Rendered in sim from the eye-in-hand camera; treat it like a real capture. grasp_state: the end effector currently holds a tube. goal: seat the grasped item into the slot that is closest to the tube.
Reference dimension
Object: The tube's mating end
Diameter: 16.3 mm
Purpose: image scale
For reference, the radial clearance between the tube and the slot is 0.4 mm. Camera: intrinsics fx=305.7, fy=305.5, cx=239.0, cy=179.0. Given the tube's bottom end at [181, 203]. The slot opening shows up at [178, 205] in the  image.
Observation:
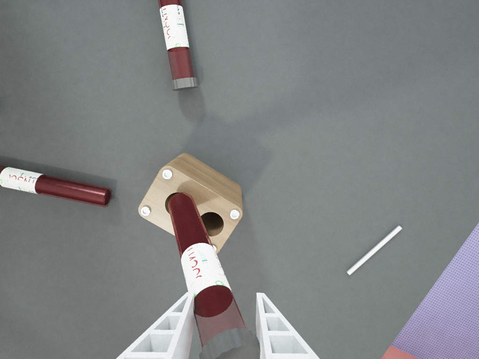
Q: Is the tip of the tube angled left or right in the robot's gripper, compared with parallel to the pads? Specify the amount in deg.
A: left, 18°
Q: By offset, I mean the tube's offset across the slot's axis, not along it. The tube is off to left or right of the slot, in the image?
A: Right
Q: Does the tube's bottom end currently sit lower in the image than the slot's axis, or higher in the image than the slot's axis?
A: higher
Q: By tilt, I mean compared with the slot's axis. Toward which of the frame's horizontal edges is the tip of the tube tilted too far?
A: Toward the top edge
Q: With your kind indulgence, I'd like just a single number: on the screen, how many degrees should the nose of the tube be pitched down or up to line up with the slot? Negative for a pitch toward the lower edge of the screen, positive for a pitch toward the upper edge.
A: -12°
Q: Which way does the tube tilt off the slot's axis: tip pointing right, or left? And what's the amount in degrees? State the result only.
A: left, 18°
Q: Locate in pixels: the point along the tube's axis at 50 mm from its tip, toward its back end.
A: [196, 251]
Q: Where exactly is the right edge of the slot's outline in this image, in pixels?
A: [191, 205]
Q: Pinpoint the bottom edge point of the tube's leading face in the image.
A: [181, 213]
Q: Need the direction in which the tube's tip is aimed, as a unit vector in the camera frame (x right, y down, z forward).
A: [-0.31, -0.39, 0.86]
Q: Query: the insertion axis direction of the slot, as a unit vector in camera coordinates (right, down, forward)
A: [0.00, -0.21, 0.98]
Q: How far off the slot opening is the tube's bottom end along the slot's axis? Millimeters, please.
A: 6 mm
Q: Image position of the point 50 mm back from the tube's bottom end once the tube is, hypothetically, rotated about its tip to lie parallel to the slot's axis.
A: [161, 234]
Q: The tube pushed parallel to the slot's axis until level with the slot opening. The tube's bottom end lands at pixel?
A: [182, 200]
